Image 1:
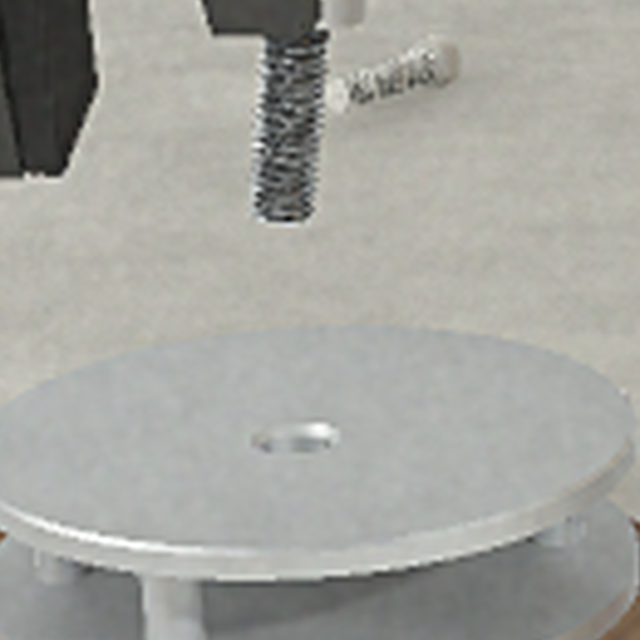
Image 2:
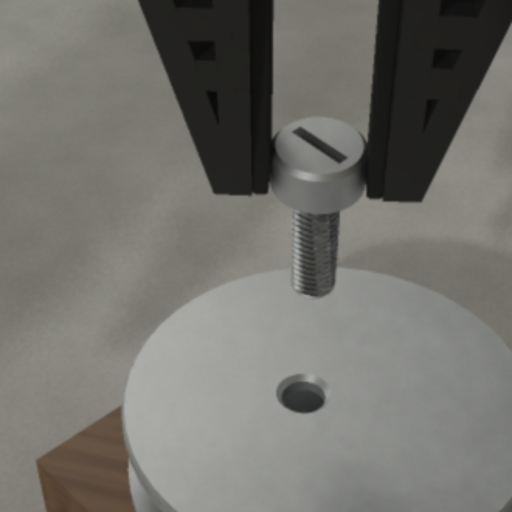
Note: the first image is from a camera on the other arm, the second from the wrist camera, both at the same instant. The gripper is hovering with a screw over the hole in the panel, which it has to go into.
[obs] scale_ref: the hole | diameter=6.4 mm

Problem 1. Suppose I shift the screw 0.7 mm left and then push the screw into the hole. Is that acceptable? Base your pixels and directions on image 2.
Not yet. Tilt the screw's upper end 9° farther from the camera, pivoting on its tip. Then make that move, and guide it straight in.
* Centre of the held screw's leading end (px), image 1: [280, 215]
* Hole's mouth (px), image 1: [295, 438]
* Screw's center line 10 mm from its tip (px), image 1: [289, 104]
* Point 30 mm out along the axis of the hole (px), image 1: [274, 106]
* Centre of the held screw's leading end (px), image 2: [313, 283]
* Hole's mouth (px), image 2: [303, 393]
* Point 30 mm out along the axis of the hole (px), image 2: [310, 224]
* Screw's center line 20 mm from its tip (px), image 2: [318, 169]
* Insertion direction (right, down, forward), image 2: [0.00, 0.79, 0.62]
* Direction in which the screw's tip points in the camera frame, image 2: [0.01, 0.69, 0.73]
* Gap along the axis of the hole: 20.2 mm
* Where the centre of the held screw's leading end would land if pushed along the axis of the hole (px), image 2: [308, 391]
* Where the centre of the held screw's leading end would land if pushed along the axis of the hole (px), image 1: [293, 435]
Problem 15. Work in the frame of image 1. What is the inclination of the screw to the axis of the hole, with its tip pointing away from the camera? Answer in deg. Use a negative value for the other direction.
+3
